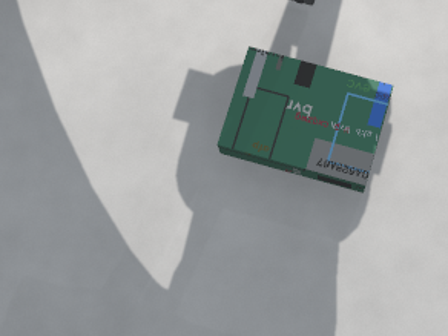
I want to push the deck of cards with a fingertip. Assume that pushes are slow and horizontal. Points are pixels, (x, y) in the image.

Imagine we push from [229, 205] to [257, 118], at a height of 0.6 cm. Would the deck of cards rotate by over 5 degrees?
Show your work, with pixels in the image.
In the image, it goes mostly up.
The center of mass is at [306, 119].
The push's line passes left of the center of mass.
Pushing up, left of the center of mass, turns it clockwise.
Answer: Yes.
